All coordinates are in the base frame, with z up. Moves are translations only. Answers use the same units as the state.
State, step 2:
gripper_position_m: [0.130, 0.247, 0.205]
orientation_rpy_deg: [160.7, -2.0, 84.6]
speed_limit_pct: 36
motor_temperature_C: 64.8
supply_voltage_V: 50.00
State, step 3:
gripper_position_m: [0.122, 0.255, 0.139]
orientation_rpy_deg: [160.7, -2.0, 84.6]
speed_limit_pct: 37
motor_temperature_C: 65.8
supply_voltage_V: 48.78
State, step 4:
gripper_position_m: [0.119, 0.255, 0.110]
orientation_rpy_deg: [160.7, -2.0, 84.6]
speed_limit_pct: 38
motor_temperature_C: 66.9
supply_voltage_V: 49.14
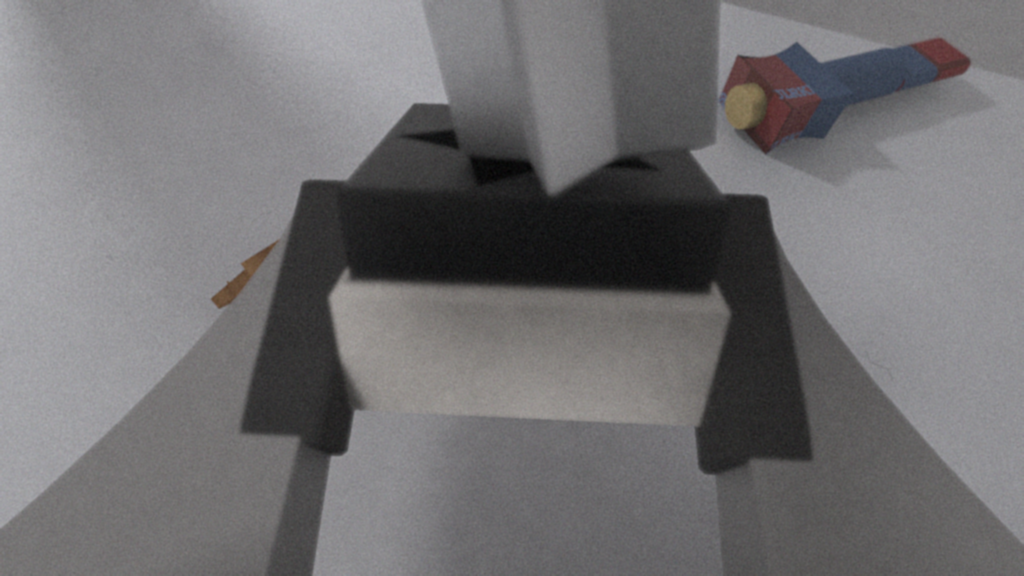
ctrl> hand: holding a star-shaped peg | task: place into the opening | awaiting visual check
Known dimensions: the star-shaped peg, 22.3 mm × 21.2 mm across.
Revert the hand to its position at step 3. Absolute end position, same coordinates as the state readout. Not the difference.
[0.122, 0.255, 0.139]
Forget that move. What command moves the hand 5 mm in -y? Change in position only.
[0.000, -0.005, 0.000]
